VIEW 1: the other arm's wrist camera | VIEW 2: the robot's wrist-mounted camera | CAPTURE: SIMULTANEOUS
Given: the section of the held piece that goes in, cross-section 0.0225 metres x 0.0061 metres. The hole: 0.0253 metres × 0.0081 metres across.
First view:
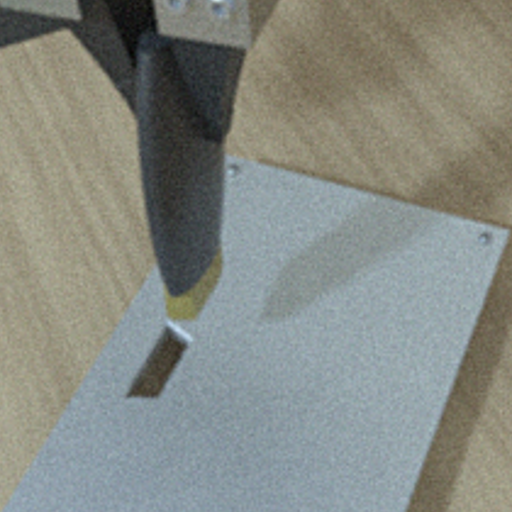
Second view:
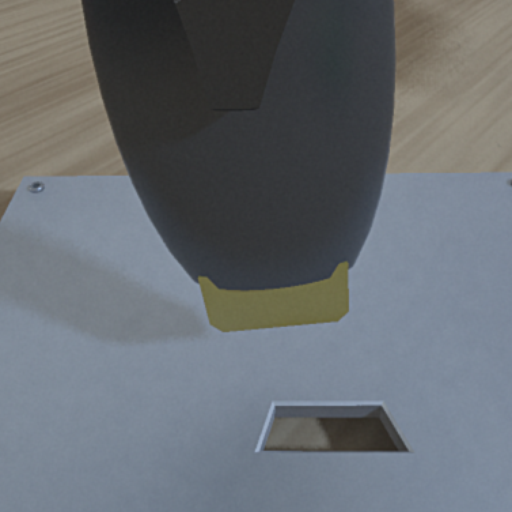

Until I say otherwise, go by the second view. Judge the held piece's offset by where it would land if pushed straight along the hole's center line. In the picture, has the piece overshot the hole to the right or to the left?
It has overshot to the left.

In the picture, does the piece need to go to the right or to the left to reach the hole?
It needs to go to the right.

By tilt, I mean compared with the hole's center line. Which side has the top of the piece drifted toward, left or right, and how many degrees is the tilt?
Left, 6°

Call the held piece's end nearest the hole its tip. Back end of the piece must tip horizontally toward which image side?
Right
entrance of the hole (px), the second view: [331, 425]
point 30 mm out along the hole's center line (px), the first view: [149, 288]
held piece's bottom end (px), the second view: [279, 313]
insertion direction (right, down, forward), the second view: [0.02, 0.84, 0.54]
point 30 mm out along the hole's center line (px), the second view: [345, 312]
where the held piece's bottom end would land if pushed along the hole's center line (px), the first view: [203, 345]

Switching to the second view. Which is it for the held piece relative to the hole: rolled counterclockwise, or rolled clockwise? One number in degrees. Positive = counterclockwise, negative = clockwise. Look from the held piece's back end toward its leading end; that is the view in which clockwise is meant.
+2
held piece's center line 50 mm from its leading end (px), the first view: [182, 127]

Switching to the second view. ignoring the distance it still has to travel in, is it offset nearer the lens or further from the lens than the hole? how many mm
further from the lens, 6 mm

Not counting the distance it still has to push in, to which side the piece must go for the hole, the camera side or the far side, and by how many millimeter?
To the camera side, 6 mm.
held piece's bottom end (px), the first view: [198, 297]
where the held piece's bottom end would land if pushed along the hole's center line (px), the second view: [277, 383]
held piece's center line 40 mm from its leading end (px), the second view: [252, 122]

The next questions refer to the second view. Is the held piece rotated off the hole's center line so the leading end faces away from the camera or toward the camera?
away
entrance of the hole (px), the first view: [160, 362]

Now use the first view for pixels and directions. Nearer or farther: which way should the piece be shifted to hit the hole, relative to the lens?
Nearer

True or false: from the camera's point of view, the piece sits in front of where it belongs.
False
